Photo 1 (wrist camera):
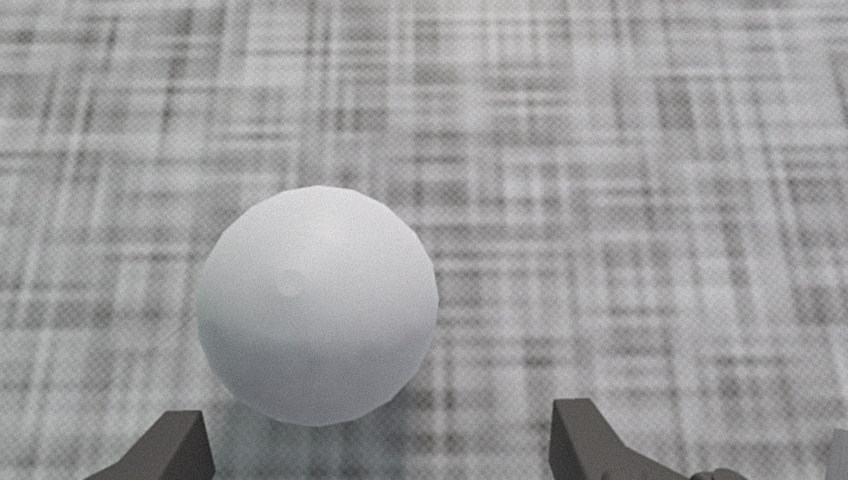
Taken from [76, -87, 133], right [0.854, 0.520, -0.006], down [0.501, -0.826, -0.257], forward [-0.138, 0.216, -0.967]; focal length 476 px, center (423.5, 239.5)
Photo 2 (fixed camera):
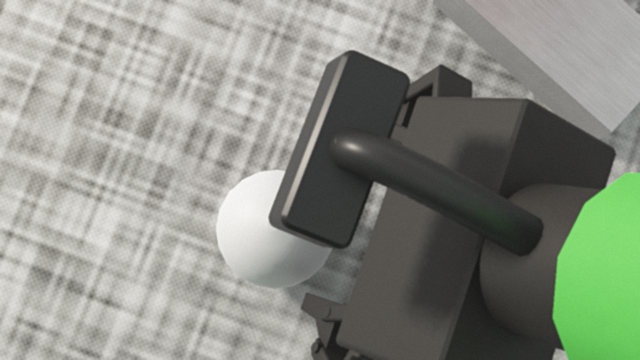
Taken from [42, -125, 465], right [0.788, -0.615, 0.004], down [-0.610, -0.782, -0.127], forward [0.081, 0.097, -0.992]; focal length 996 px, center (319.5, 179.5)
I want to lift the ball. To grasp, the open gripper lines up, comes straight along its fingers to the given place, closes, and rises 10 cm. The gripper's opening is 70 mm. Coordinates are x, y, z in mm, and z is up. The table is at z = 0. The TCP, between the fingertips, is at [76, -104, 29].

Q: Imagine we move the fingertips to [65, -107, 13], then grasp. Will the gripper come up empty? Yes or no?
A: Yes
